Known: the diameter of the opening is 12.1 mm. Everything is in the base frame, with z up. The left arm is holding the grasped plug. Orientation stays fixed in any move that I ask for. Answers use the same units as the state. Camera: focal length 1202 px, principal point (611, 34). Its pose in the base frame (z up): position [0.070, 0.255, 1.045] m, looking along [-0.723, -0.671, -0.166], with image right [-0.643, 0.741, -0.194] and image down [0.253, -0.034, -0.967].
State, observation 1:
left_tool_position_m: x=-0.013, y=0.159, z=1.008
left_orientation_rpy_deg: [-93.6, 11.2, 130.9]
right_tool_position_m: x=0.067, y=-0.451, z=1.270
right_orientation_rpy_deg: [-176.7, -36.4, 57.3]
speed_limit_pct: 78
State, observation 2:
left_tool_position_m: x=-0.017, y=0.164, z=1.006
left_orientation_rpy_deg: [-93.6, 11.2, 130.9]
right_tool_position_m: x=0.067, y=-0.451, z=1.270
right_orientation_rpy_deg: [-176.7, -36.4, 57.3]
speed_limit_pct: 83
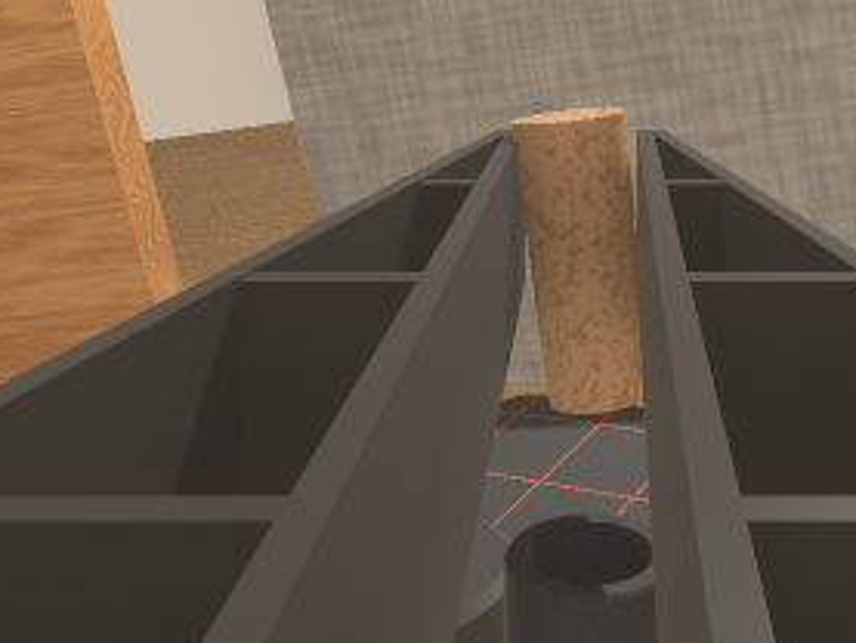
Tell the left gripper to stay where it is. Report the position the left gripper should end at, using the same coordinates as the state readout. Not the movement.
x=-0.017, y=0.164, z=1.006
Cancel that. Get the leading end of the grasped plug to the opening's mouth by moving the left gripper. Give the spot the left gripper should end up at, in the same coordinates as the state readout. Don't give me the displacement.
x=-0.006, y=0.170, z=0.997
